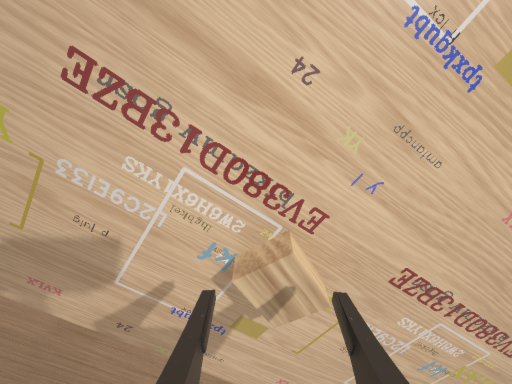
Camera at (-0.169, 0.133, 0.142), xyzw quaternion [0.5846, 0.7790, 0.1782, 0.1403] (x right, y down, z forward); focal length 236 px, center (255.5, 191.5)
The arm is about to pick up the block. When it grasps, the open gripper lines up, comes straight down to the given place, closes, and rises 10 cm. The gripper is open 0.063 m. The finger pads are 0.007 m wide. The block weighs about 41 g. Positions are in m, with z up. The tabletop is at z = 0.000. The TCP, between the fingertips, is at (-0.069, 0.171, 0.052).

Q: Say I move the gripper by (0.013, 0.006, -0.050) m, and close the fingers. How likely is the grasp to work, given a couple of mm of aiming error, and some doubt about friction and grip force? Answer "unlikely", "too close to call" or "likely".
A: too close to call

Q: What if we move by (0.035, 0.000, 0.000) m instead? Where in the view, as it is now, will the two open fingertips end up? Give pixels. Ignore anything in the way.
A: (204, 332) and (308, 334)

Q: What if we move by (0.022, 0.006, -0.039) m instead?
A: (225, 271) and (311, 272)

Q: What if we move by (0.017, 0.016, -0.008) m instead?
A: (238, 307) and (341, 309)
